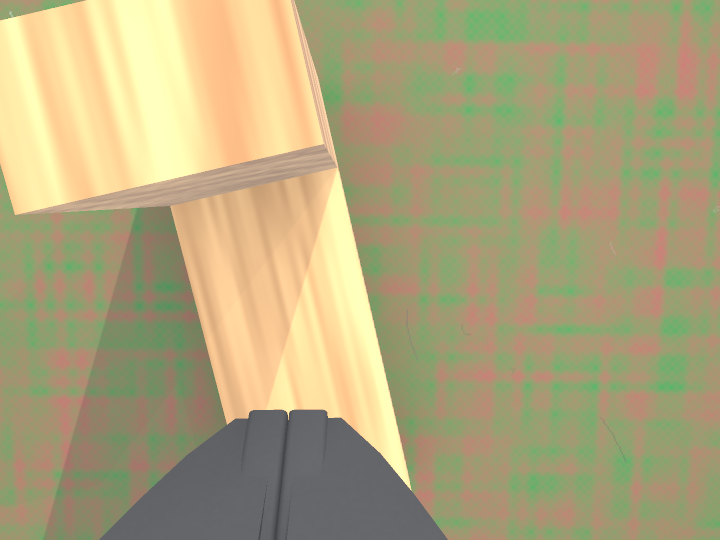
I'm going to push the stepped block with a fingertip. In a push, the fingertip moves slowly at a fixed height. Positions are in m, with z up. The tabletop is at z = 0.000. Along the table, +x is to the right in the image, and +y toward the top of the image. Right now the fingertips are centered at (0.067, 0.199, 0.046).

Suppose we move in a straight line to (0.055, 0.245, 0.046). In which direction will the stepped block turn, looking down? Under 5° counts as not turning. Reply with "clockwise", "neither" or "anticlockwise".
neither

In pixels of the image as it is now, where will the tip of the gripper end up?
(207, 145)
